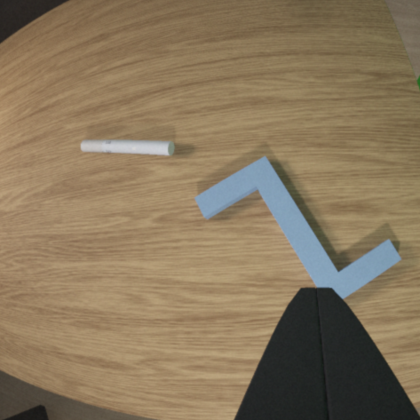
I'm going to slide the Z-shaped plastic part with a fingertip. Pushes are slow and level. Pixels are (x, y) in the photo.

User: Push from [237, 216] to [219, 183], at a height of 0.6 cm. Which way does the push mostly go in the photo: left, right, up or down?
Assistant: up

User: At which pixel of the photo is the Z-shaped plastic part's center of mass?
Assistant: [296, 229]

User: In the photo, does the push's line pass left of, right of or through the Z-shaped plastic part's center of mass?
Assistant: Left of it

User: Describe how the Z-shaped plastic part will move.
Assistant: It slides, and turns clockwise by about 10° (seen from above).
